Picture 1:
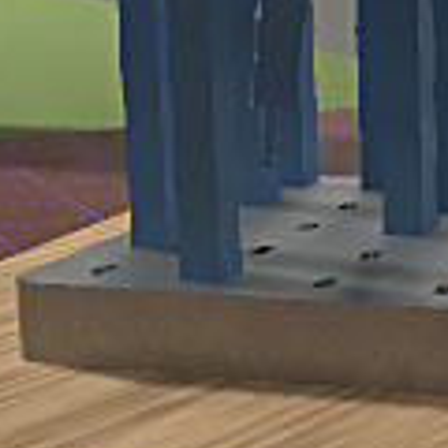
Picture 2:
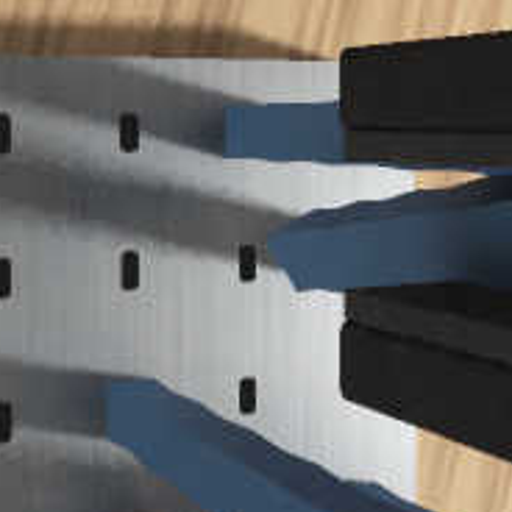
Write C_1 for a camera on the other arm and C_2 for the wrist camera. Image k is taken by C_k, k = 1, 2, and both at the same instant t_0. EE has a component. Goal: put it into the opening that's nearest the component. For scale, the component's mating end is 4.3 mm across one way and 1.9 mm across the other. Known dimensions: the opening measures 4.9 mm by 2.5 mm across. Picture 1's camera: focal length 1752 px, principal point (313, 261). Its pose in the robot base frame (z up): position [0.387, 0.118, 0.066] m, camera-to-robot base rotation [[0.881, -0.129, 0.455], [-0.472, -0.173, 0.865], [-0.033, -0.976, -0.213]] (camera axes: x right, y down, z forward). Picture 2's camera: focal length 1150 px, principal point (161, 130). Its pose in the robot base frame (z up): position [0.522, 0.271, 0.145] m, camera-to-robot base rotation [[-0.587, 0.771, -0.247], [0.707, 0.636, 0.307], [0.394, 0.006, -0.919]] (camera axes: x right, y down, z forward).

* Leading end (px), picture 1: (267, 161)
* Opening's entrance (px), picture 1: (262, 249)
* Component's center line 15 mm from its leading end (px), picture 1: (276, 56)
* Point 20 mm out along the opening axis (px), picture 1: (257, 107)
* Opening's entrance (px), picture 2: (247, 263)
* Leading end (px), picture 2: (279, 253)
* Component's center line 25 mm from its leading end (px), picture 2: (360, 245)
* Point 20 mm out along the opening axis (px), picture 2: (330, 283)
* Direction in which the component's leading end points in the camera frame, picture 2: [-0.21, 0.13, 0.97]
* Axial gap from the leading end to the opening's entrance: 13.0 mm
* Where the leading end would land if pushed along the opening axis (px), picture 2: (229, 242)
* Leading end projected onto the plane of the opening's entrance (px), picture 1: (271, 254)
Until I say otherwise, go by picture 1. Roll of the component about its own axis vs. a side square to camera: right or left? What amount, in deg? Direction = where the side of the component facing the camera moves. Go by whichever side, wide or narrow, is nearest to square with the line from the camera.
Hard to tell from this view: probably between 5° left and 50° right. A closer look or another angle would help.
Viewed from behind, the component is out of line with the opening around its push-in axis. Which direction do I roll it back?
Clockwise
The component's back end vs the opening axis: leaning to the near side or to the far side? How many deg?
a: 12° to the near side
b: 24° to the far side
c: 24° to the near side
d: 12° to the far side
a
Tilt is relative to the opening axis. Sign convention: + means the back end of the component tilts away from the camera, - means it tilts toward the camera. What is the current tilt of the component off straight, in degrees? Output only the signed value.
-12
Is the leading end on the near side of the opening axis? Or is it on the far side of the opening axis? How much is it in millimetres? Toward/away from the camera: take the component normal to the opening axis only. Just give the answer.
Near side, 3.6 mm
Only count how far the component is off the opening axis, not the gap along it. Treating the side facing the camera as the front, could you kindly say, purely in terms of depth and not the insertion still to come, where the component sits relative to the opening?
In front of it
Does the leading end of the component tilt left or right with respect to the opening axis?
Left
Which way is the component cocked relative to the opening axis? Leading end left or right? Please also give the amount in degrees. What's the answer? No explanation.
Left, 7°
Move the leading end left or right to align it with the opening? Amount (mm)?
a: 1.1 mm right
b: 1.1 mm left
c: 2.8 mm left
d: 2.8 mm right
b
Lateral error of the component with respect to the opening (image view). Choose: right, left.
Right
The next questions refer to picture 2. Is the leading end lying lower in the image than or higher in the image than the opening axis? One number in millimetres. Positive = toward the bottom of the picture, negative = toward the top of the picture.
-2.1
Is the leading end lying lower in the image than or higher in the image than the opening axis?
Higher
